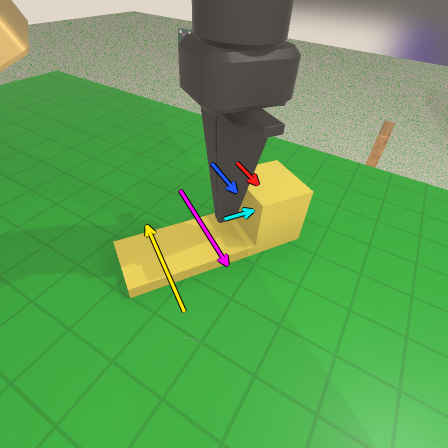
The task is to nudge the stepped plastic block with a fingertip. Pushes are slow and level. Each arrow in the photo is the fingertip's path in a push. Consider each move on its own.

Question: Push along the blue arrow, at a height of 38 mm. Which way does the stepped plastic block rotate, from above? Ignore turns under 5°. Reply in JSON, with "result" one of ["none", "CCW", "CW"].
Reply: {"result": "none"}

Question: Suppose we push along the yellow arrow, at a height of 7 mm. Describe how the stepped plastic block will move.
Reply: It slides, and turns clockwise by about 35° (seen from above).

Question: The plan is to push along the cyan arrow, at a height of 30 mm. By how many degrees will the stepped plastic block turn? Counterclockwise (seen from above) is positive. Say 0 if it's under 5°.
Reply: 0
